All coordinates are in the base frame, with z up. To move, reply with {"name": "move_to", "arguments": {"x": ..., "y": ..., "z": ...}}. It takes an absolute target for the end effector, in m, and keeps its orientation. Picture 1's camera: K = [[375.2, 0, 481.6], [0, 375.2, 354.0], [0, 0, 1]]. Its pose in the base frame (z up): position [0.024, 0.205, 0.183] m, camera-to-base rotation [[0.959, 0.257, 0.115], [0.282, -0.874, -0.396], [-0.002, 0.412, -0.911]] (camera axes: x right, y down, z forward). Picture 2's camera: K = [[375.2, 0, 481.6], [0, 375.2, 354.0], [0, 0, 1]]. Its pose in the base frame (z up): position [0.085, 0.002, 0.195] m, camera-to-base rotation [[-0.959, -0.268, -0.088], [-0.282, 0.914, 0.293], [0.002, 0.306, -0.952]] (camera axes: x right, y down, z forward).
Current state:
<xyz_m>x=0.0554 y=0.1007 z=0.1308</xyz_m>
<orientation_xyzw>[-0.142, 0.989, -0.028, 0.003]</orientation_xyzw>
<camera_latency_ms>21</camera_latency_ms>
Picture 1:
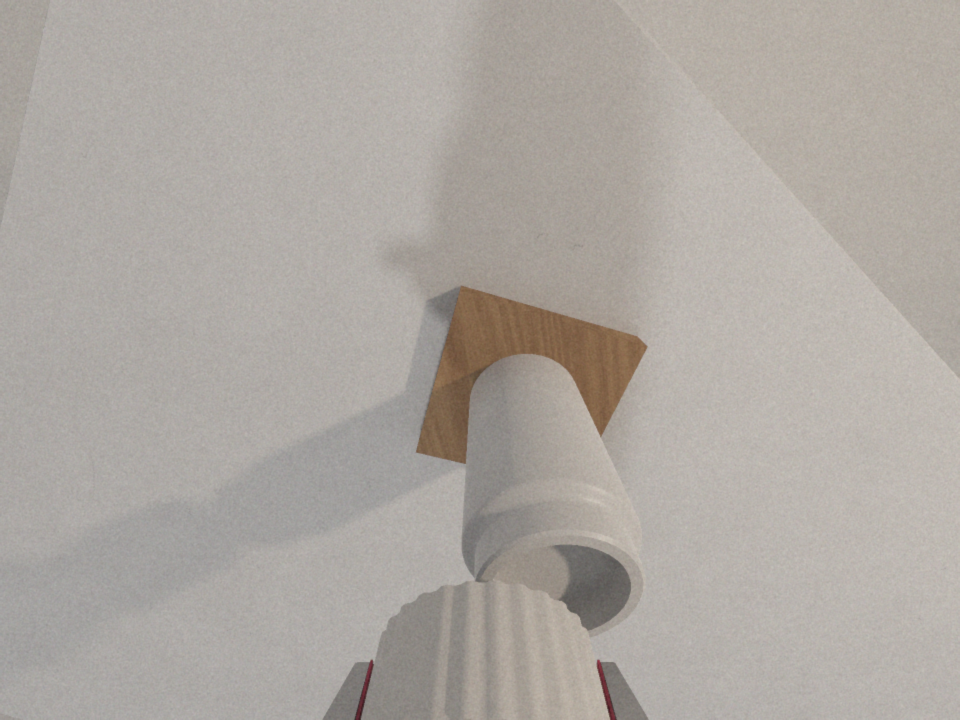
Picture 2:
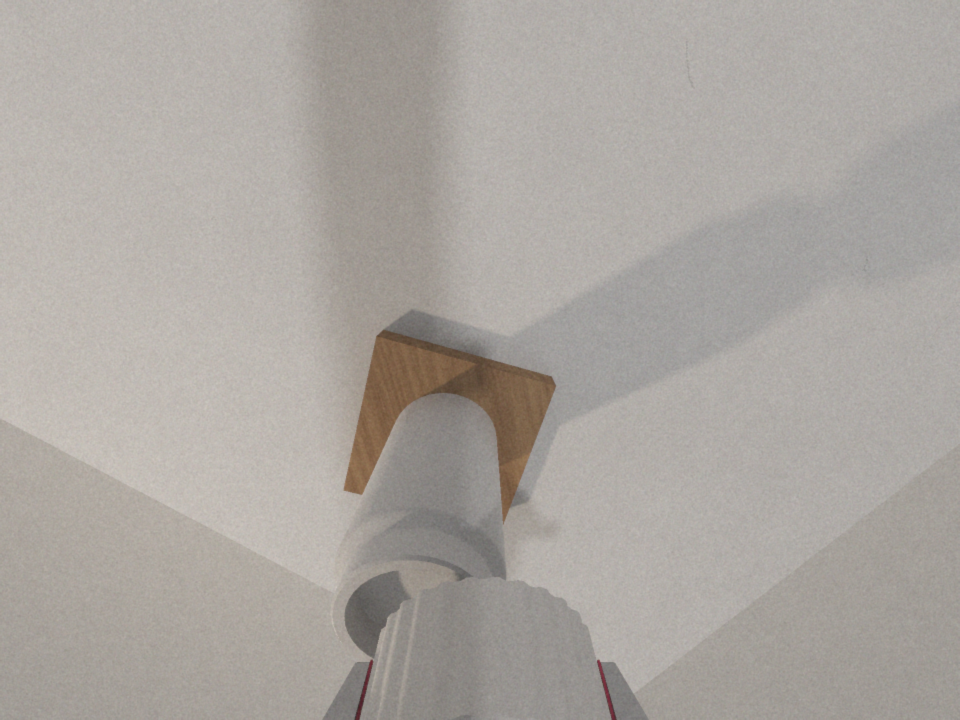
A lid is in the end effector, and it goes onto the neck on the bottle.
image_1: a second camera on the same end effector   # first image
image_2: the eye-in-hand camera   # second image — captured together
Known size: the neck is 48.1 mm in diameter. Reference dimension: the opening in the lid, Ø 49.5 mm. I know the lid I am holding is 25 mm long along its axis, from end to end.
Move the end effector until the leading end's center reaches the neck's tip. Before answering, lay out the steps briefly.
Now at x=0.0554 y=0.1007 z=0.1308
Move by x=0.0185 y=0.0114 z=-0.0122
x: 0.0554 + 0.0185 = 0.0739
y: 0.1007 + 0.0114 = 0.1121
z: 0.1308 - 0.0122 = 0.1186
Answer: {"name": "move_to", "arguments": {"x": 0.0739, "y": 0.1121, "z": 0.1186}}
